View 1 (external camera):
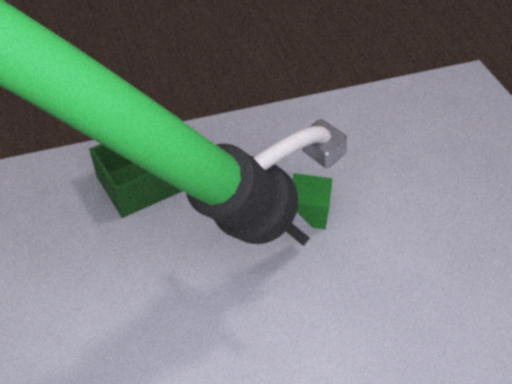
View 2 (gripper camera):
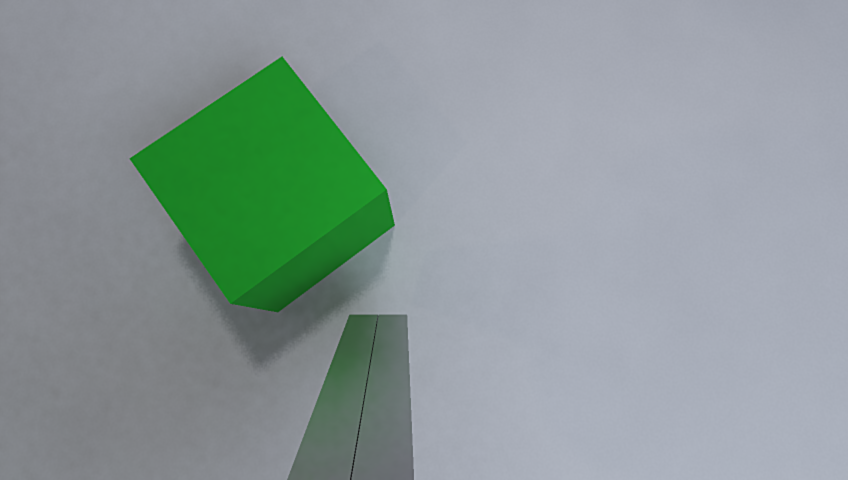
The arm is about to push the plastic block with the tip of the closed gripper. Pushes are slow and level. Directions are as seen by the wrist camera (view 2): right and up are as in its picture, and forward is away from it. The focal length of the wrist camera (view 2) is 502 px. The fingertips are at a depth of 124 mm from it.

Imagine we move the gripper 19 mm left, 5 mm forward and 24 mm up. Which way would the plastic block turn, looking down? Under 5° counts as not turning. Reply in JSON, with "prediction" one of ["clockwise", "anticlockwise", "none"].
{"prediction": "none"}

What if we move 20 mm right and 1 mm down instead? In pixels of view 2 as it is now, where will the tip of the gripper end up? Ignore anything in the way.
[460, 336]
